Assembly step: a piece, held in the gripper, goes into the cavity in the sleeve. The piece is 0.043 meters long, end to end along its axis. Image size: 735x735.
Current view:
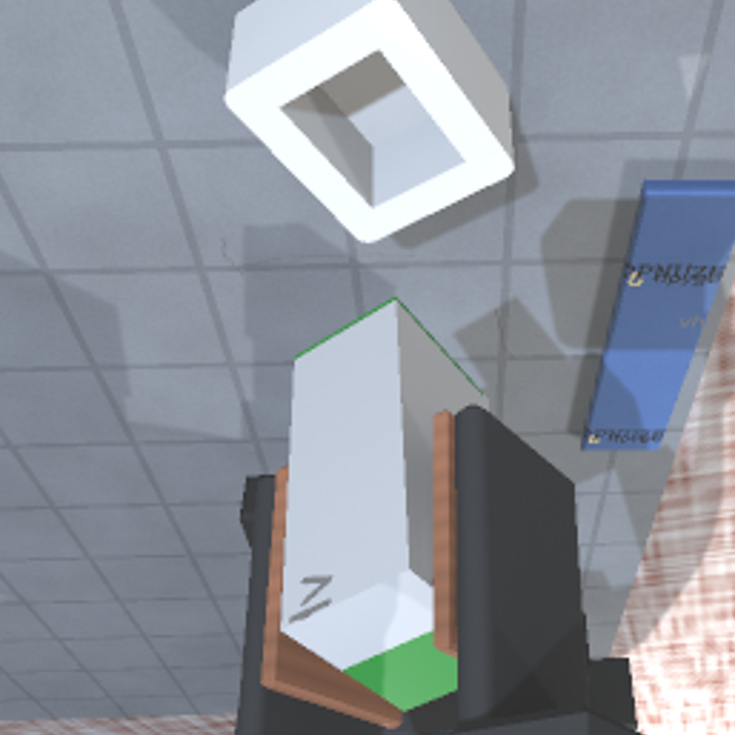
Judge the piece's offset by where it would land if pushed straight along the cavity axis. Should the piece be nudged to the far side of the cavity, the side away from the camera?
No

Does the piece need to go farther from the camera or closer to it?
Closer to the camera, by 3 mm.

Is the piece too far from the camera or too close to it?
Too far from the camera, by 3 mm.

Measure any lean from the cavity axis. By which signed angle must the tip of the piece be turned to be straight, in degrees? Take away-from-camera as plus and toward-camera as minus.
-11.2°

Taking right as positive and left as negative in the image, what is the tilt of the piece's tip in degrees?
-1.8°

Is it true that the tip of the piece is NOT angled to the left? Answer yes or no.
no

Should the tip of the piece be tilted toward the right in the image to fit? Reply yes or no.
yes

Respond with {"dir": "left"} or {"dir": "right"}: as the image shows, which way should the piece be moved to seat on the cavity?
{"dir": "left"}

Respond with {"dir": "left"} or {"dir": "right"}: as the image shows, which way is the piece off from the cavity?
{"dir": "right"}
